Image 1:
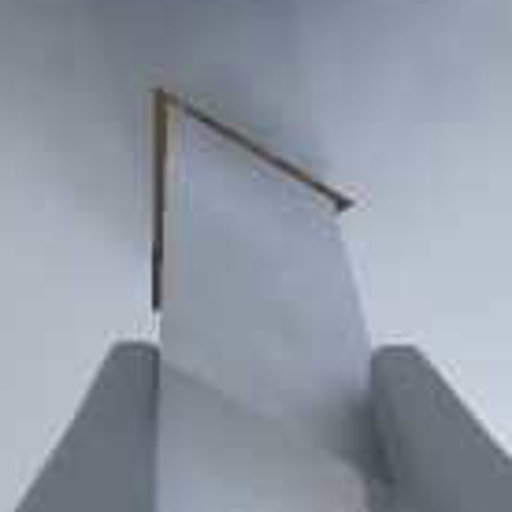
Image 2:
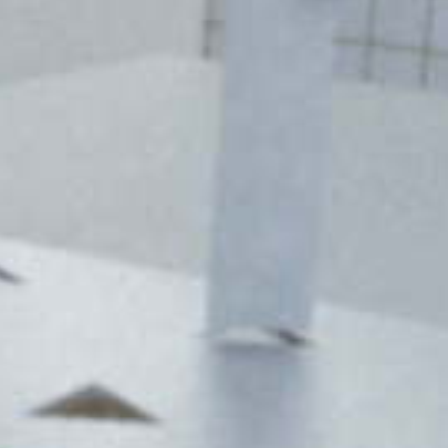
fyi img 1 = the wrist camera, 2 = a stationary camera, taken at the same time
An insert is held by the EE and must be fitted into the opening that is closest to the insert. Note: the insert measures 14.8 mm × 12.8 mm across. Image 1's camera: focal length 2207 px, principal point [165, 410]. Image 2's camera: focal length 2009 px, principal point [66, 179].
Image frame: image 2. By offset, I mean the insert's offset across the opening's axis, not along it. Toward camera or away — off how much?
0.6 mm away from the camera.

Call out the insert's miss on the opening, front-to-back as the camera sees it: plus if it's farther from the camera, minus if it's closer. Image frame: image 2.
+0.6 mm
